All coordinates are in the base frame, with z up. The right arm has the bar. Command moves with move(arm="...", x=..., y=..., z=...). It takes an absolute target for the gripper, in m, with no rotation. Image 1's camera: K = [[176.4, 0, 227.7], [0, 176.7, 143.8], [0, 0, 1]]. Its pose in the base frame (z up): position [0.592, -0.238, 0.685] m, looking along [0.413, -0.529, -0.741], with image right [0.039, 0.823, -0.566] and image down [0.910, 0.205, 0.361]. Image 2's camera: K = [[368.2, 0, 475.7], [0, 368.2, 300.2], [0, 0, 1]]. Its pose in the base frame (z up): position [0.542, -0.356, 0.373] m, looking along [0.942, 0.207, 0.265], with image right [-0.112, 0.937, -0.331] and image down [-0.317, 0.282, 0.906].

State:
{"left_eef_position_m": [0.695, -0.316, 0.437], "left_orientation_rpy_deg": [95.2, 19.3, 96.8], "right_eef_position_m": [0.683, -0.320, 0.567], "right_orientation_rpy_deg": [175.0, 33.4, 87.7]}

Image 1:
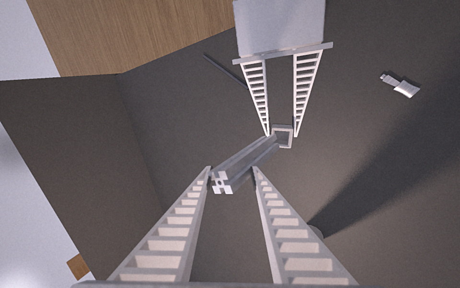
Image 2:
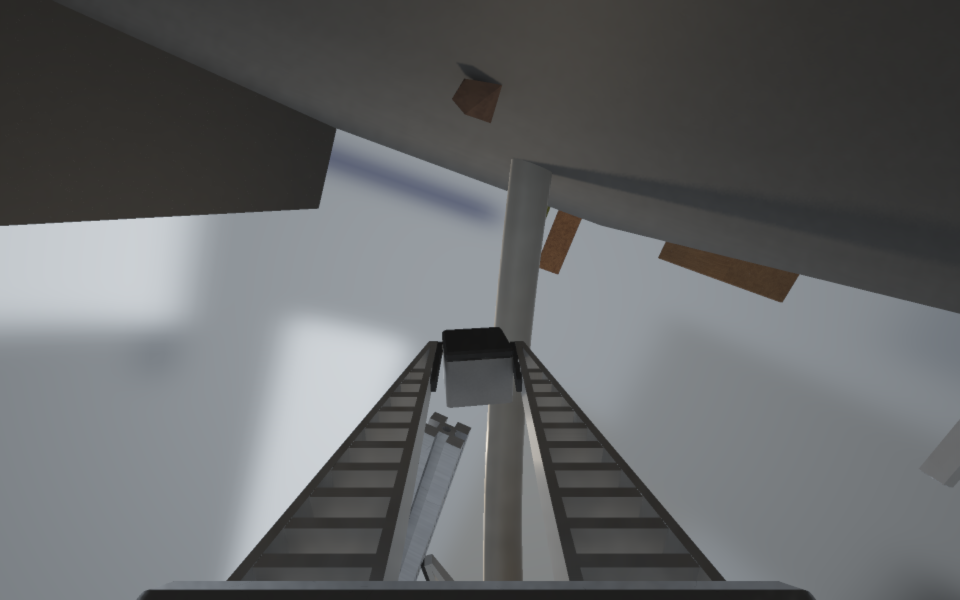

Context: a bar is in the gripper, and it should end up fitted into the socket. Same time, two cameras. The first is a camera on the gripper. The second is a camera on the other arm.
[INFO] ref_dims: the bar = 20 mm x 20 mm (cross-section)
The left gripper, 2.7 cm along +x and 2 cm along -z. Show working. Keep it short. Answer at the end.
Now at [0.695, -0.316, 0.437]
Move by [0.027, 0.000, -0.020]
x: 0.695 + 0.027 = 0.722
y: -0.316 + 0.000 = -0.316
z: 0.437 - 0.020 = 0.417
=> move(arm="left", x=0.722, y=-0.316, z=0.417)
